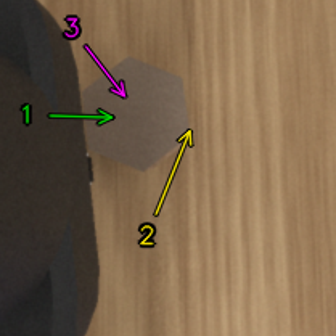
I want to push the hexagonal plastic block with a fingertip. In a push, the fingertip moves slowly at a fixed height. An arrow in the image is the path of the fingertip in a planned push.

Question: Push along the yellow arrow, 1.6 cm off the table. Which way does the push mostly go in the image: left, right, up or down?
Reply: up

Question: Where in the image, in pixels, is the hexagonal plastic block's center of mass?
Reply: [141, 118]

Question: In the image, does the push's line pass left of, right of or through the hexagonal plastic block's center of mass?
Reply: Right of it

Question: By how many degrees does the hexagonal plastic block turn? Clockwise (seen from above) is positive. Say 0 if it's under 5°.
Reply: -24
